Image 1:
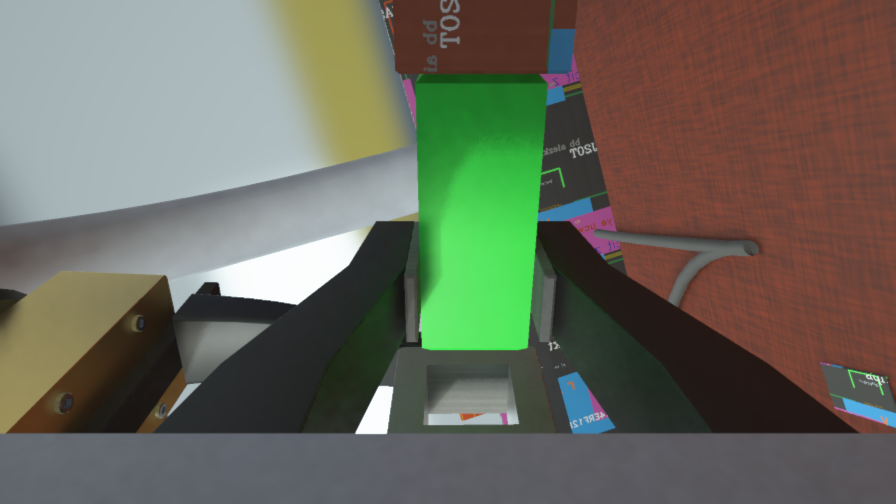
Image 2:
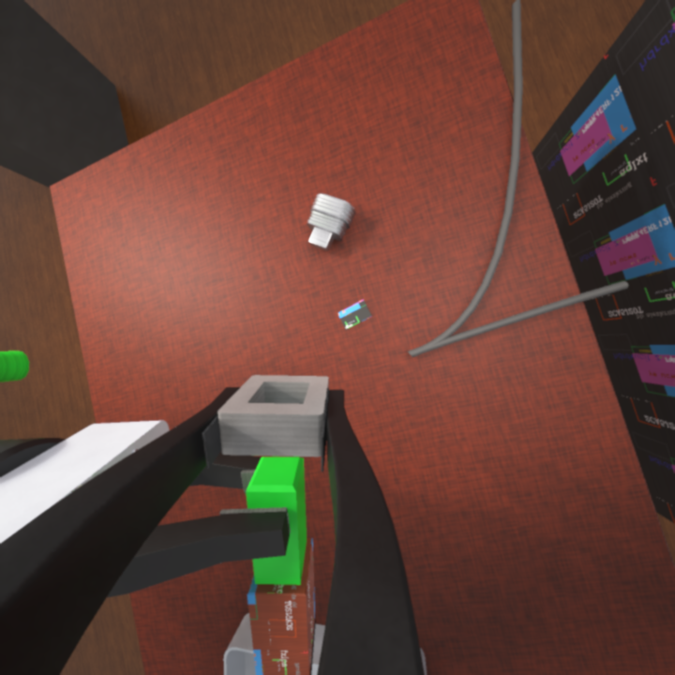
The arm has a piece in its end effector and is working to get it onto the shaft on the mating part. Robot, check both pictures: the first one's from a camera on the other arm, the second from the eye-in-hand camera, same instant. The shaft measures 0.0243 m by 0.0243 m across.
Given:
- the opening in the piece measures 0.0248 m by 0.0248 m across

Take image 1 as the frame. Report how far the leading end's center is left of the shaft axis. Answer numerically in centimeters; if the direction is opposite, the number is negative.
0.04

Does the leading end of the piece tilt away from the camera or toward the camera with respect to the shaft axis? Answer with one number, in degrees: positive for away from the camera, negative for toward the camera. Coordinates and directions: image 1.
-1

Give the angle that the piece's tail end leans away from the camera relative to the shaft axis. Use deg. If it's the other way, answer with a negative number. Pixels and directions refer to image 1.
1

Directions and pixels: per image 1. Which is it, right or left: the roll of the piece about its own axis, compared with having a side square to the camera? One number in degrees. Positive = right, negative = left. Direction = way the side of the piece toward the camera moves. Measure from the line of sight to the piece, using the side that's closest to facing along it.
2

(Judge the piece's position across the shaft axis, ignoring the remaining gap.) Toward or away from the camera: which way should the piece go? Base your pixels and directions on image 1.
Toward the camera

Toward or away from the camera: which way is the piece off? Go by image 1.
Away from the camera

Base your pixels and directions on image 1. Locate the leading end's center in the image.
x=469, y=392

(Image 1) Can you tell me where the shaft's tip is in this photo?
x=472, y=326

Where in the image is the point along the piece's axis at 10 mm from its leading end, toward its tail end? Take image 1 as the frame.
x=469, y=419

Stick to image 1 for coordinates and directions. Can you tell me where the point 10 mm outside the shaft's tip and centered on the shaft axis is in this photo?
x=471, y=358

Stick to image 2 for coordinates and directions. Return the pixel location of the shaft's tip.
x=277, y=470

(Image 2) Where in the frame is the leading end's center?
x=283, y=427

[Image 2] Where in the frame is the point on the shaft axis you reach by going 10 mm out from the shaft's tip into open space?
x=275, y=453

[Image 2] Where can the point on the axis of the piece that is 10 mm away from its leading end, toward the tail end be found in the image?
x=282, y=409

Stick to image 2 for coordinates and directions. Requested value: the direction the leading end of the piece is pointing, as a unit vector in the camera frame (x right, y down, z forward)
[-0.01, 0.98, 0.21]

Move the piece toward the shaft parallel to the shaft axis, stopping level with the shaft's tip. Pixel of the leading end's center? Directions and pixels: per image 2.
x=285, y=470

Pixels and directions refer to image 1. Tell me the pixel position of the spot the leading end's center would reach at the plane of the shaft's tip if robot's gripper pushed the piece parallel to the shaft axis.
x=471, y=316

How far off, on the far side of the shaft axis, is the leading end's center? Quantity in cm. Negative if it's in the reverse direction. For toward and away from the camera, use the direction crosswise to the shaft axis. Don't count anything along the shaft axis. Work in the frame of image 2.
-0.14
